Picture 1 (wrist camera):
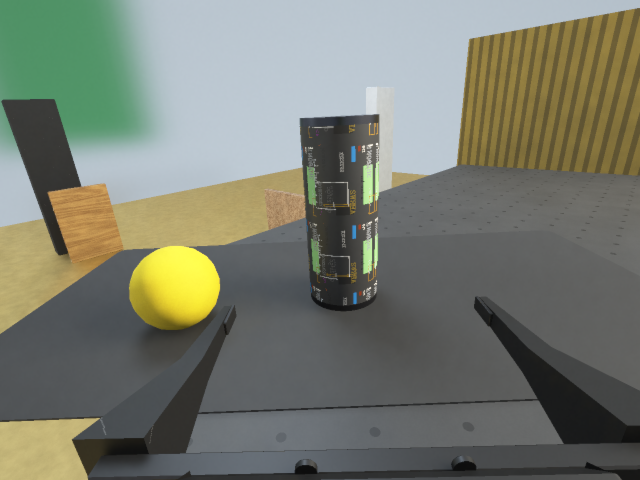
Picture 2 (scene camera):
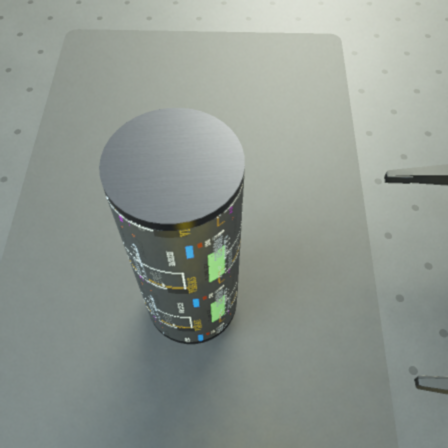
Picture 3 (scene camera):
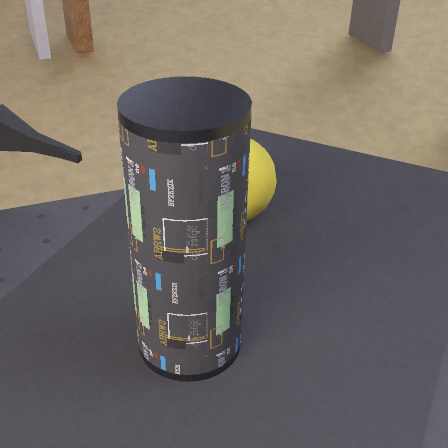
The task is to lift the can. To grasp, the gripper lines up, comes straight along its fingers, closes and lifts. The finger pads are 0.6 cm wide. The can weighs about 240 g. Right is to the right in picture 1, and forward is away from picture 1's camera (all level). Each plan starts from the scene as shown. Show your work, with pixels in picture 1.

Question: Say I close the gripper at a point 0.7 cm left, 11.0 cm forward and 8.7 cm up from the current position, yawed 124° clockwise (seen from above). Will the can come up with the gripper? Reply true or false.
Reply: Open fingertips: (271, 105) and (362, 104)
Their height above the table: 14.2 cm
Way in: clear.
Between the pads: nothing. They close 0.4 cm to the side of it.
Answer: false

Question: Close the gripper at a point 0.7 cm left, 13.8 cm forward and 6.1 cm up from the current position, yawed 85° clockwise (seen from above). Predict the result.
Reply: Open fingertips: (321, 137) and (334, 148)
Their height above the table: 11.6 cm
Way in: a finger hits the can at (319, 144).
Answer: A finger hits the can on the way in.

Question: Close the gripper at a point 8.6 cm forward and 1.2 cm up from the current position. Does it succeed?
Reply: Open fingertips: (263, 225) and (420, 218)
Their height above the table: 6.7 cm
Way in: clear.
The fingers overlap it by 0.7 cm from their tips.
They meet a corner or a slope.
That's too steep for friction to hold.
Answer: No

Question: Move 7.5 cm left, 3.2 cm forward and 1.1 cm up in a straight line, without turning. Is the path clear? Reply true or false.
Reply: Path of the gripper's tip: (353, 306) to (207, 261)
Height above the table: 5.5 cm to 6.5 cm
Nothing is in the way.
Answer: true

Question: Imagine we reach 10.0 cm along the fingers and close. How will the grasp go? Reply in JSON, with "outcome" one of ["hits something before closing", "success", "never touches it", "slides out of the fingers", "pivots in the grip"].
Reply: Open fingertips: (269, 234) and (415, 228)
Their height above the table: 5.5 cm
Way in: clear.
The fingers overlap it by 2.1 cm from their tips.
Width at the pads: 5.1 cm
Once gripped, the pads press on it about 15° from head-on.
Weight: about 240 g
Center of mass: (341, 213)
The pads can hold that.
Answer: {"outcome": "success"}

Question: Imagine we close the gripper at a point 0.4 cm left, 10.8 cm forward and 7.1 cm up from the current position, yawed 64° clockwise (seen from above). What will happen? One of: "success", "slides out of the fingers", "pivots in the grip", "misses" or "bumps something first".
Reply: Open fingertips: (301, 128) and (377, 132)
Their height above the table: 12.5 cm
Way in: clear.
The fingers overlap it by 2.2 cm from their tips.
Width at the pads: 5.1 cm
Once gripped, the pads press on it about 10° from head-on.
Weight: about 240 g
Center of mass: (341, 213)
The pads can hold that.
Answer: success

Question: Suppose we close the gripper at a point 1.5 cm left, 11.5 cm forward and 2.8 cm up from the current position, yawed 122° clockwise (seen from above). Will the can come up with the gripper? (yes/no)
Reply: Open fingertips: (272, 209) and (352, 178)
Their height above the table: 8.2 cm
Way in: clear.
The fingers overlap it by 0.9 cm from their tips.
They meet a corner or a slope.
That's too steep for friction to hold.
Answer: no

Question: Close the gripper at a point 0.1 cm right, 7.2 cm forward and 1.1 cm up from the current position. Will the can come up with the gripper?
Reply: Open fingertips: (261, 233) and (428, 226)
Their height above the table: 6.6 cm
Way in: clear.
Between the pads: nothing. They close 0.8 cm short of it.
Answer: No.
